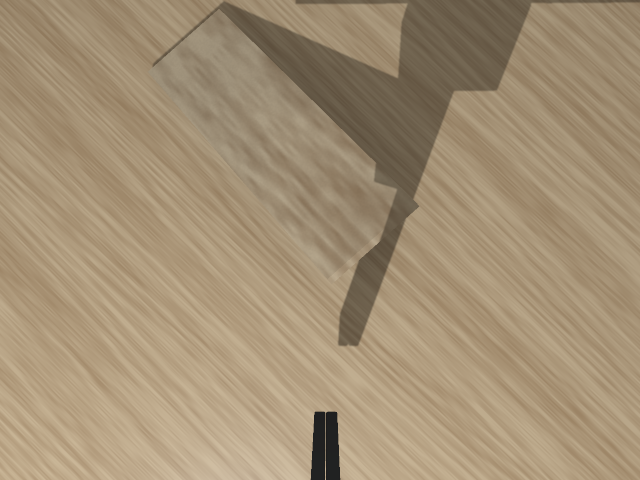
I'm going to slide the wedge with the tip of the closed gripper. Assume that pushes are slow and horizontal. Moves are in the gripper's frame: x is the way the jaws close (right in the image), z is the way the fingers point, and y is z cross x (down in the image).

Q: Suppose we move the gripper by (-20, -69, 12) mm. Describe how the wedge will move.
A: It slides along with almost no turn.
